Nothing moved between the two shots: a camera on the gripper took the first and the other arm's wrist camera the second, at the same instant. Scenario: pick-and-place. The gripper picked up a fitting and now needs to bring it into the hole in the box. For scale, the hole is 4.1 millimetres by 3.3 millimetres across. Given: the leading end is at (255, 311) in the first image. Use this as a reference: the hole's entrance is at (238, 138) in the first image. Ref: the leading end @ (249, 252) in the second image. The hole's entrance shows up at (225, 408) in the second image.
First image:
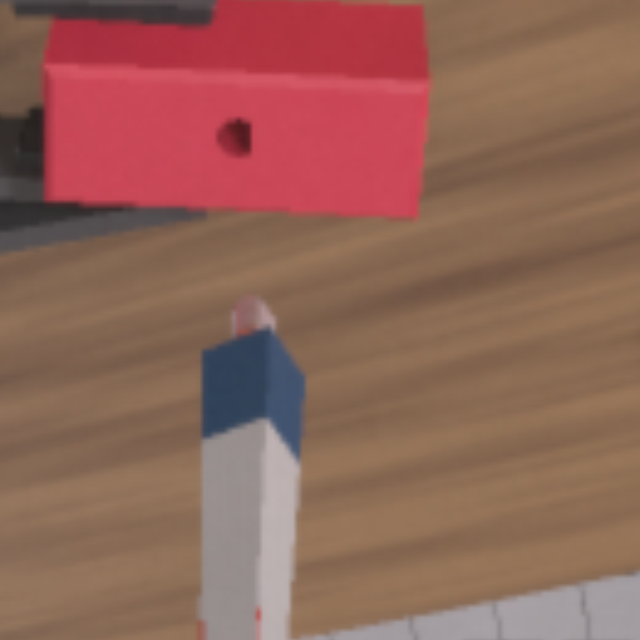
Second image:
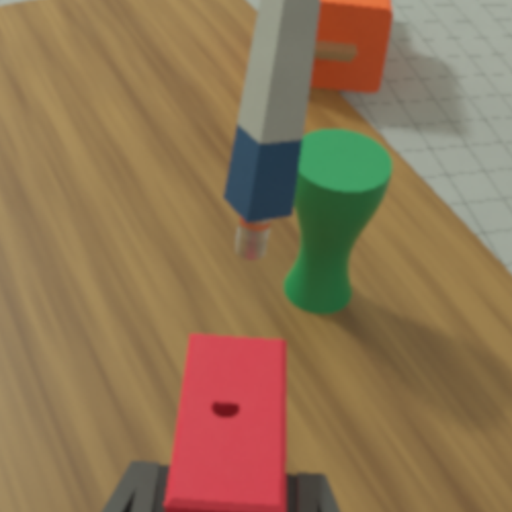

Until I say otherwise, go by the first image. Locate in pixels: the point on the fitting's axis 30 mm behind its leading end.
(246, 577)
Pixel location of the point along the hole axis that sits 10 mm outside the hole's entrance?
(235, 196)
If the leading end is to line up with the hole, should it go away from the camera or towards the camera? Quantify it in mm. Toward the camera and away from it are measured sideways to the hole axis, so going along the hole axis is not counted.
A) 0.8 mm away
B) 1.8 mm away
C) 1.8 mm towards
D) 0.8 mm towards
C
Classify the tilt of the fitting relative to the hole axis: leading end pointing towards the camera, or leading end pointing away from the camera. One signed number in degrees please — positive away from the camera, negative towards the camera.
-5
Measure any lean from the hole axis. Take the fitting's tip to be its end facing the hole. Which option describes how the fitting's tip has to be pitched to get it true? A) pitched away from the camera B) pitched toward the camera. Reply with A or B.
A
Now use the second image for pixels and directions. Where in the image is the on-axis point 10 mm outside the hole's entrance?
(229, 353)
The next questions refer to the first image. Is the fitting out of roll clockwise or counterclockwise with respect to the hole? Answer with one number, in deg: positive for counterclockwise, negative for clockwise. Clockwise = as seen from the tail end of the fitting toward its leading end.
30
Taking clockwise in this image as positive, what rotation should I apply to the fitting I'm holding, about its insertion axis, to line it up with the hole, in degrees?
+30°
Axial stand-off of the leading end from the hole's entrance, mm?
24.9 mm
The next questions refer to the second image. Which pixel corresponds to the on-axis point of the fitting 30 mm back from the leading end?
(286, 25)
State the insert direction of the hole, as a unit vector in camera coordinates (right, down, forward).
[-0.02, 0.88, 0.47]
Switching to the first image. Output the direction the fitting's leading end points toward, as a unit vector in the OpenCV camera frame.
[0.07, -0.64, 0.76]
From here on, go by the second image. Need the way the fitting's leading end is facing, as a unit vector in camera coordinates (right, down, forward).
[-0.11, 0.88, 0.47]
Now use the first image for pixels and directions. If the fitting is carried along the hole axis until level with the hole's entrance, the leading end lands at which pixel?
(262, 155)
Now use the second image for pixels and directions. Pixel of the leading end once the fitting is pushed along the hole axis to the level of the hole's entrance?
(239, 398)
